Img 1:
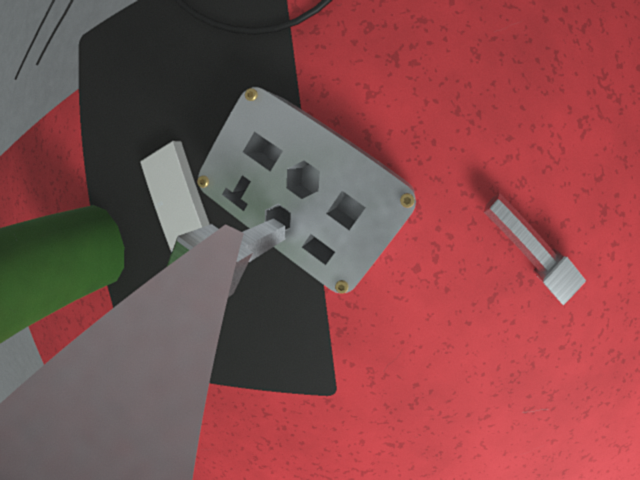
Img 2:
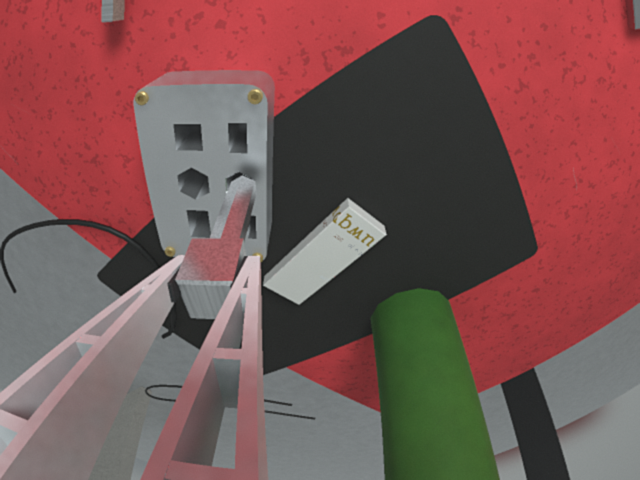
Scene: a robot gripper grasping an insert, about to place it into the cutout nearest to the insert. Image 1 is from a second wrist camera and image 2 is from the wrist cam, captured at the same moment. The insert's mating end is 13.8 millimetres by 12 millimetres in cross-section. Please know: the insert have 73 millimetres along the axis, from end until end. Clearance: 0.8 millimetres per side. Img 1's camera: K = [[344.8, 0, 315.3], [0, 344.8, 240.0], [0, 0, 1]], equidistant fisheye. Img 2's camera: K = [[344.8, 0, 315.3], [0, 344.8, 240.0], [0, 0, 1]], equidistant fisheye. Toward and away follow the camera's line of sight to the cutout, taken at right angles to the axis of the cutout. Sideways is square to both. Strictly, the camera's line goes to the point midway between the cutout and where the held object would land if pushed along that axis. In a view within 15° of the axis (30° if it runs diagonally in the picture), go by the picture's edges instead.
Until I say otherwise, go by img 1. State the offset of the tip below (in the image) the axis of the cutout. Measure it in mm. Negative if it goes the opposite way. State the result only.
5.1

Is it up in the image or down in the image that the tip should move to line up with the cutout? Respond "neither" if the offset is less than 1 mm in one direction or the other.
up

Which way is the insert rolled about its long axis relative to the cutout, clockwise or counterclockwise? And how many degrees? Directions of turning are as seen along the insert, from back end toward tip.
counterclockwise, 5°

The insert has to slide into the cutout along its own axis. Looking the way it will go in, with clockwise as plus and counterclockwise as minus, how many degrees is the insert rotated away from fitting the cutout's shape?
-5°
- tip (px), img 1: [274, 232]
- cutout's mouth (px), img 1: [277, 219]
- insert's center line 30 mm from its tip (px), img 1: [247, 246]
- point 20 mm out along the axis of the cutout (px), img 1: [261, 226]
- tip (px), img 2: [244, 187]
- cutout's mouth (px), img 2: [239, 185]
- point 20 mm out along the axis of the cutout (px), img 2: [231, 207]
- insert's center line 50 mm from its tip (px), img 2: [222, 256]
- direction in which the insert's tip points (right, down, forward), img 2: [0.00, -0.64, 0.77]
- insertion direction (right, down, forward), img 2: [0.00, -0.64, 0.77]
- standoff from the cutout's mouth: 7.3 mm
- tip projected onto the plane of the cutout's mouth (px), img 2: [246, 179]
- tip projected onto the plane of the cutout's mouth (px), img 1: [279, 229]
